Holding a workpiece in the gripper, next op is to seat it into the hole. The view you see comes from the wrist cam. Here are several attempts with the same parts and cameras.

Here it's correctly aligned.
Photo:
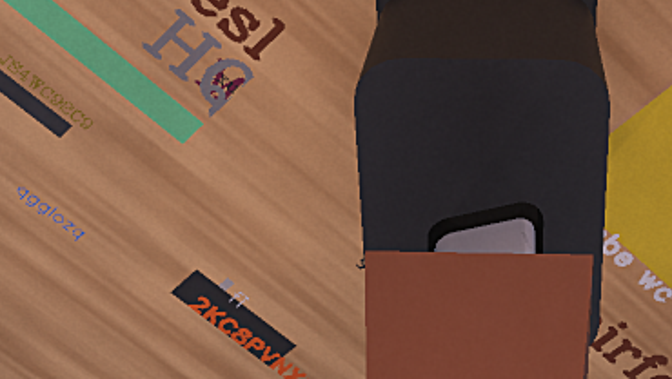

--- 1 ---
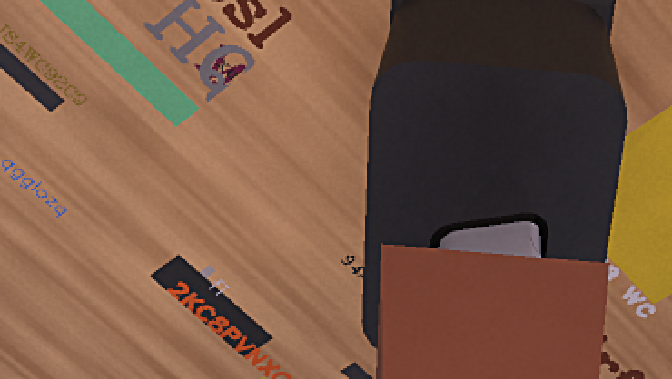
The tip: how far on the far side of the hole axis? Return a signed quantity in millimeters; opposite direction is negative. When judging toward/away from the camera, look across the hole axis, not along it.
-0.7

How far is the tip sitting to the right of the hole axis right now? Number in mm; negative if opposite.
0.0

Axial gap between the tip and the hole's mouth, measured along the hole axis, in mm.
0.2 mm

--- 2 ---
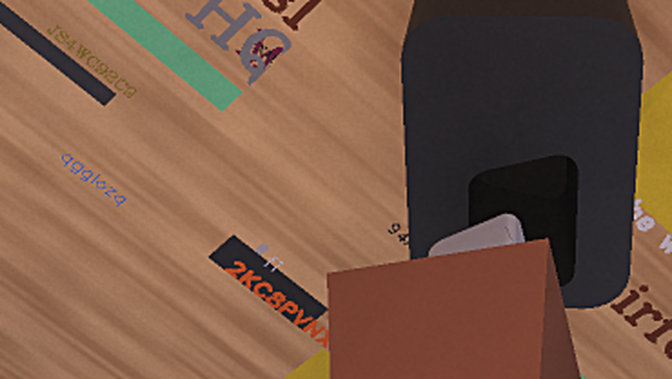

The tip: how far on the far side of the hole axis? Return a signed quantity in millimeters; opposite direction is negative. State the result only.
3.0

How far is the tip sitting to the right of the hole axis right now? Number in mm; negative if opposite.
-6.5

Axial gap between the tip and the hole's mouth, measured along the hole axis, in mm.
11.2 mm
